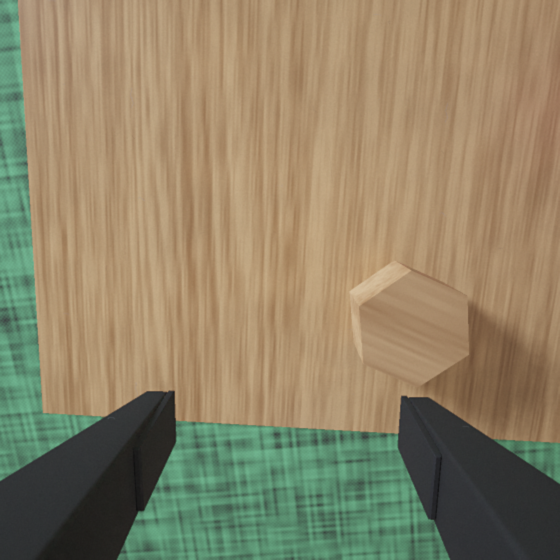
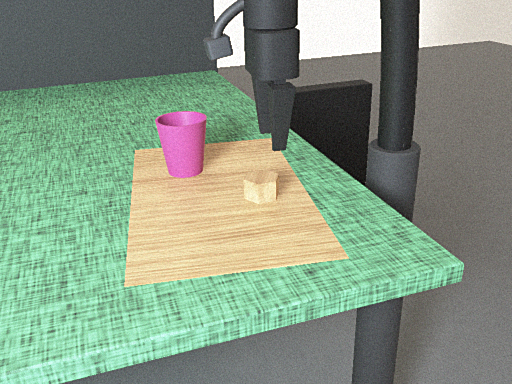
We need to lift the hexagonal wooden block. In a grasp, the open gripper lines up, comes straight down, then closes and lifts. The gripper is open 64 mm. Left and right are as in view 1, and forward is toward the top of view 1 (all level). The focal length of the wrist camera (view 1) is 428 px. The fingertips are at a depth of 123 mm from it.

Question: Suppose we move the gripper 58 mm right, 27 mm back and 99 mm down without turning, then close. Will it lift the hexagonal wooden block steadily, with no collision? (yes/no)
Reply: no

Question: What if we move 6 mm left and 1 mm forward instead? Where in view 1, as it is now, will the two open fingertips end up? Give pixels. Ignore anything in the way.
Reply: (154, 413) and (376, 418)

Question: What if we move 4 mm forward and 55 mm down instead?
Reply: (210, 341) and (365, 344)
